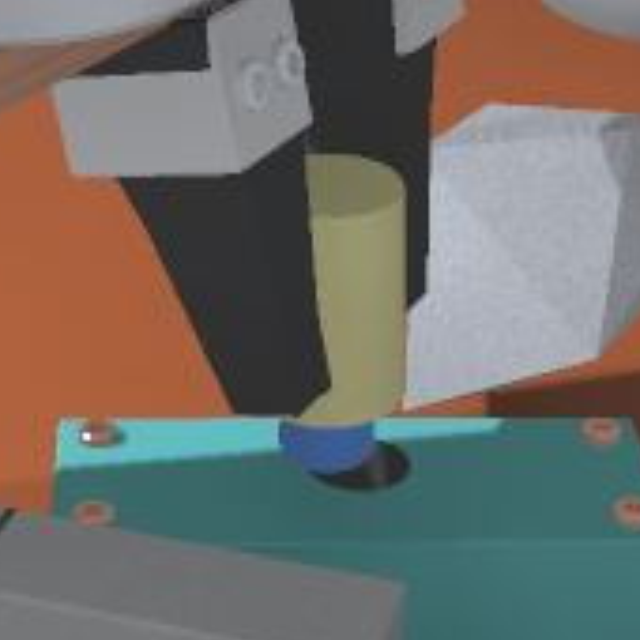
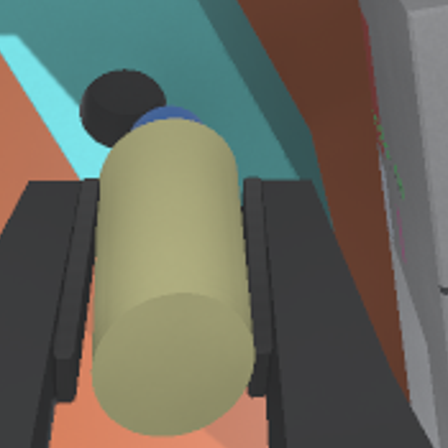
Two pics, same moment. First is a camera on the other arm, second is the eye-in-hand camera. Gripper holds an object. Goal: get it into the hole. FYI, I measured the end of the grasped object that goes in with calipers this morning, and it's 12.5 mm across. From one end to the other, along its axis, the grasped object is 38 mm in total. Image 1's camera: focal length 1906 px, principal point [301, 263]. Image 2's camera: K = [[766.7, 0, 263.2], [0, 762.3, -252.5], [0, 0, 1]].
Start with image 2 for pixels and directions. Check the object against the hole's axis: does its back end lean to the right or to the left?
right
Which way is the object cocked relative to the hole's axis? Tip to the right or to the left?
left
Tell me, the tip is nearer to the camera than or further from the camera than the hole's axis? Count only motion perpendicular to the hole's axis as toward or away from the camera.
further
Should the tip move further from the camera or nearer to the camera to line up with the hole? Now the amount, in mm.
0.9 mm nearer
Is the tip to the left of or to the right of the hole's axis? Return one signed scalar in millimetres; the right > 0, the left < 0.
7.5
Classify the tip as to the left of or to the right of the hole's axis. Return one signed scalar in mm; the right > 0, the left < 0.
7.5
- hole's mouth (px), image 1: [358, 462]
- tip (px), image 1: [327, 446]
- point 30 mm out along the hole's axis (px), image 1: [369, 263]
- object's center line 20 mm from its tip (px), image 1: [329, 314]
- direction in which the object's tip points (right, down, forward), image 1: [-0.01, 0.88, 0.48]
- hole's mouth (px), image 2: [123, 109]
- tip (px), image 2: [167, 141]
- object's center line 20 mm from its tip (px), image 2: [170, 237]
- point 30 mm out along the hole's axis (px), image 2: [100, 252]
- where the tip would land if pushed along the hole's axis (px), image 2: [168, 117]
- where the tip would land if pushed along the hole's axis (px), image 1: [325, 485]
